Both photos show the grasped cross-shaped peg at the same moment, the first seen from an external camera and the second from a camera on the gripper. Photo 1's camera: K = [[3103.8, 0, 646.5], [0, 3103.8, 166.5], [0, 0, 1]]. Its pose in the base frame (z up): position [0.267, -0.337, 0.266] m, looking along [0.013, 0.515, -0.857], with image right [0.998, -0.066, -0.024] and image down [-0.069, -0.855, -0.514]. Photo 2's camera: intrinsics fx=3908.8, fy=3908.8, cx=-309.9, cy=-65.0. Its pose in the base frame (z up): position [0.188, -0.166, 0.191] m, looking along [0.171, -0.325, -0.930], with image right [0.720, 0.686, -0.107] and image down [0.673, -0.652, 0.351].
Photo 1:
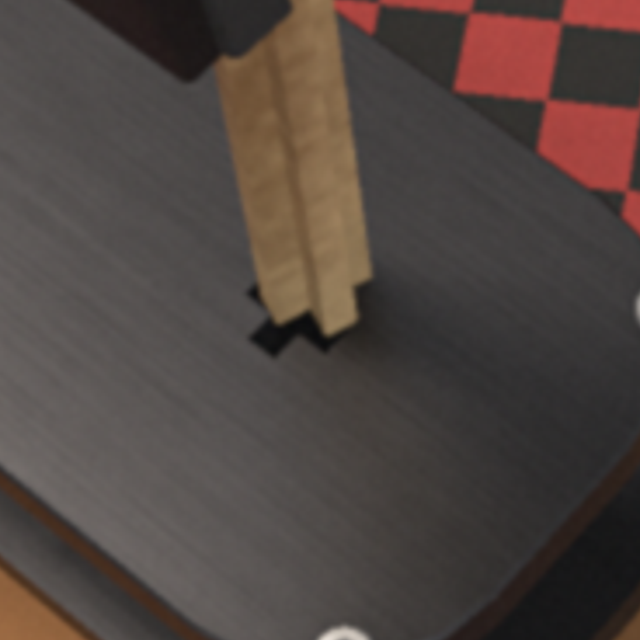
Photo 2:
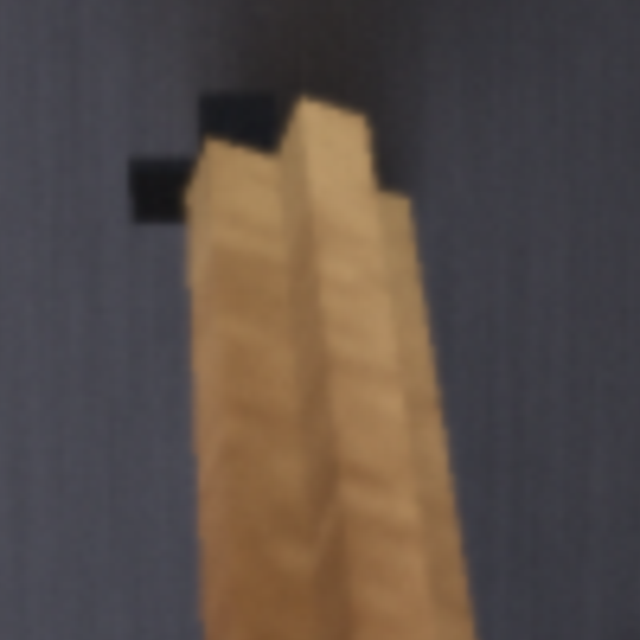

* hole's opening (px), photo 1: x=297, y=311
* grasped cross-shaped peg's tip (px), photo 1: x=317, y=289
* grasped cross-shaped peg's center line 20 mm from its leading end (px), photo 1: x=296, y=171
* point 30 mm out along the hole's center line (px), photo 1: x=249, y=122
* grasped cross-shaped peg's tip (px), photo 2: x=296, y=194
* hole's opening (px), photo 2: x=237, y=191
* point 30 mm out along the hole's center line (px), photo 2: x=257, y=539
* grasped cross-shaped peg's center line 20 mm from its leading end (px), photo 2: x=319, y=432
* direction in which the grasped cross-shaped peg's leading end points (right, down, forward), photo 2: [0.10, -0.39, 0.92]
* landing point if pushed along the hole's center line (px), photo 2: x=296, y=190
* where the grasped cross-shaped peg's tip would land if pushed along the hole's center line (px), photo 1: x=317, y=290
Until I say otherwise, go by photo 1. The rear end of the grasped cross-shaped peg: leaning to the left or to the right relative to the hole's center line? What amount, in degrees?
1.7 degrees right
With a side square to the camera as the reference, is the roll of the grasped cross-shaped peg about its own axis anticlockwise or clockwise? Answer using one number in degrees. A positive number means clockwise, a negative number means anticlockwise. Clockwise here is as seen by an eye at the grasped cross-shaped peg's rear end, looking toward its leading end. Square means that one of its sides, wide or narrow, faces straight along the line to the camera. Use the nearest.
-19.4
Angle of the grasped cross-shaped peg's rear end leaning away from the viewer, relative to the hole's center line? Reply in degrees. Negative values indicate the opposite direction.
-1.8
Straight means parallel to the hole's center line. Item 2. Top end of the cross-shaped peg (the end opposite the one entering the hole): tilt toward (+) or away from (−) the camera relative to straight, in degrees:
1.8°
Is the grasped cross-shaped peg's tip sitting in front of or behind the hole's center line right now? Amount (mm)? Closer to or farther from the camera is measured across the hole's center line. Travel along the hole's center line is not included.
1.4 mm behind
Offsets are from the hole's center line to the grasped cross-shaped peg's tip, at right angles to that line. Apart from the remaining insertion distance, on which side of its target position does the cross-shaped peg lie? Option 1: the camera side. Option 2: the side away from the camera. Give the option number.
2
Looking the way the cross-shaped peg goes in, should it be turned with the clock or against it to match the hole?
Against it
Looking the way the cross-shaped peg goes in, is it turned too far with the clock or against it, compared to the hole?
With it
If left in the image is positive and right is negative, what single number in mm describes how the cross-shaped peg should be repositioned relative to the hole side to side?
+2.0 mm
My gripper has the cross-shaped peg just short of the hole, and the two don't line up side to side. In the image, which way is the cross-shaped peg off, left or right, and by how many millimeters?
Right, 2.0 mm
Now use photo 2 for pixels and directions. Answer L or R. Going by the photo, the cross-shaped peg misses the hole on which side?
R
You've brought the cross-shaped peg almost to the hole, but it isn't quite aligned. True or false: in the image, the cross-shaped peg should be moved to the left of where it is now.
True
